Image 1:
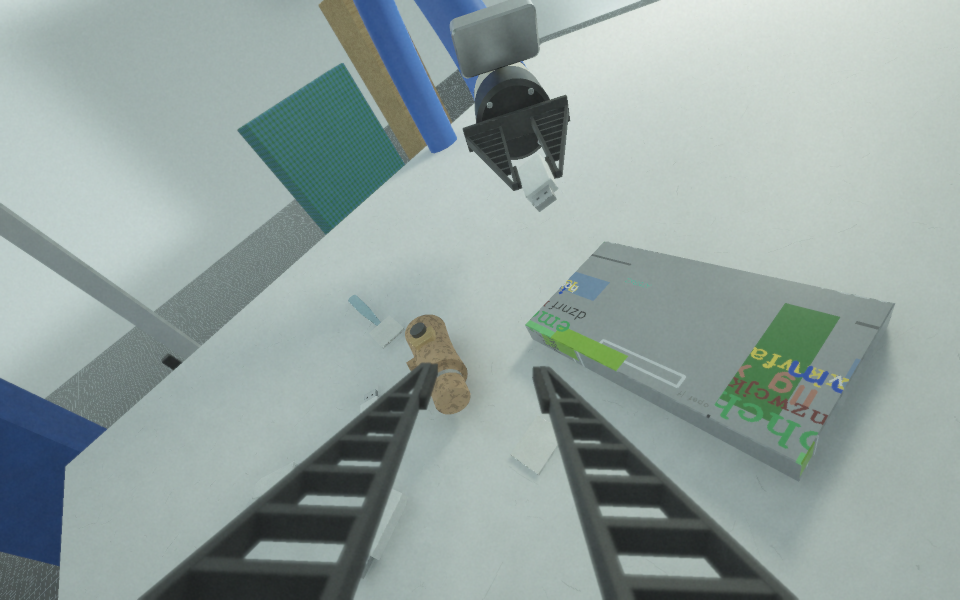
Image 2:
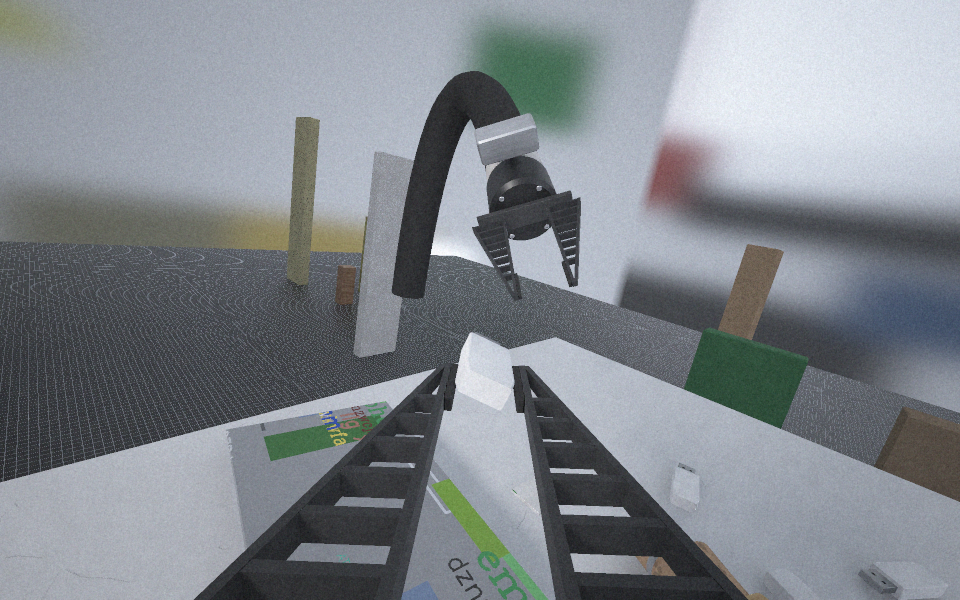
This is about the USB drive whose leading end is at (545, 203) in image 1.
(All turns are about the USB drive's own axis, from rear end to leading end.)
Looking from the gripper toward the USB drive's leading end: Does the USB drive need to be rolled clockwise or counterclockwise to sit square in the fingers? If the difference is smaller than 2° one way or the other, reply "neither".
Counterclockwise
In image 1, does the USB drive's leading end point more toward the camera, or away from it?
Toward
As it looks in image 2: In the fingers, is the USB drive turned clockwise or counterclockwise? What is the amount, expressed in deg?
25° clockwise
